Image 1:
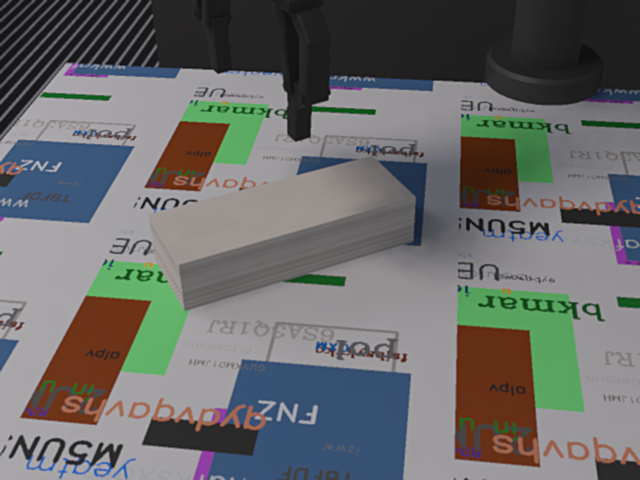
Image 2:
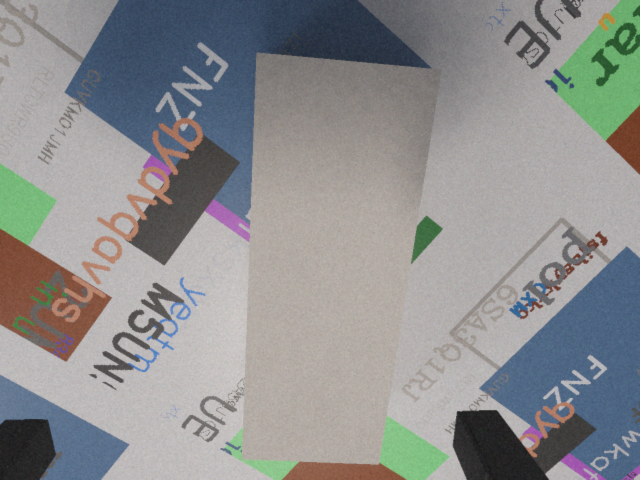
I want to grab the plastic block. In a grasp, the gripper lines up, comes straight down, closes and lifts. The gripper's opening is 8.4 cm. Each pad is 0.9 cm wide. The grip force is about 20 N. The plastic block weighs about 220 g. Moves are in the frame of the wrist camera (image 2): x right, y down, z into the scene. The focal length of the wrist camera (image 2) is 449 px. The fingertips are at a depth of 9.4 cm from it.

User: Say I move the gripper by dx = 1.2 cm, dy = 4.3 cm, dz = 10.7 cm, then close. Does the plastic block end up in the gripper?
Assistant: No

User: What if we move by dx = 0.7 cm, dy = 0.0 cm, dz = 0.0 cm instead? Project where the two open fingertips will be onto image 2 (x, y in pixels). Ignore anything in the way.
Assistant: (88, 438) and (489, 430)

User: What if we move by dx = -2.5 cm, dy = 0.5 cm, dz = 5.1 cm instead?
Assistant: (69, 384) and (332, 379)

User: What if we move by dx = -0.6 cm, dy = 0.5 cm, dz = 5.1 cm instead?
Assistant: (128, 382) and (390, 377)

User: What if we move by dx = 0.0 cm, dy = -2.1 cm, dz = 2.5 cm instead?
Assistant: (108, 317) and (426, 313)

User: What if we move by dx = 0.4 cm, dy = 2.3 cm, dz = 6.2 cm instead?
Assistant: (172, 423) and (413, 418)
